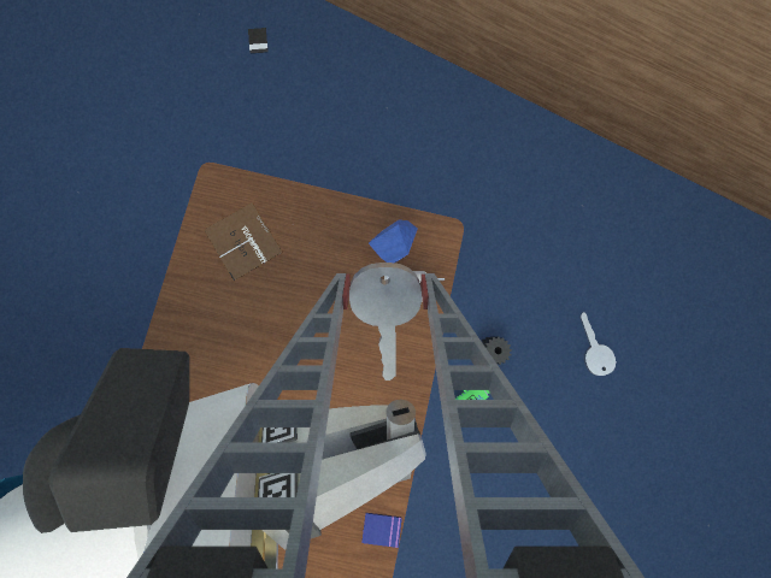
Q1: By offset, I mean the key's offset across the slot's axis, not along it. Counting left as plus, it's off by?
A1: 6 mm

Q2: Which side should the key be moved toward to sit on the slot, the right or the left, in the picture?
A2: right

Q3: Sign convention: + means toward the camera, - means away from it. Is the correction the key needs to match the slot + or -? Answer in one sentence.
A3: The correction is +.

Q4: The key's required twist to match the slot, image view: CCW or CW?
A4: CCW

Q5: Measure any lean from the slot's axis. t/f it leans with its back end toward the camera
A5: false
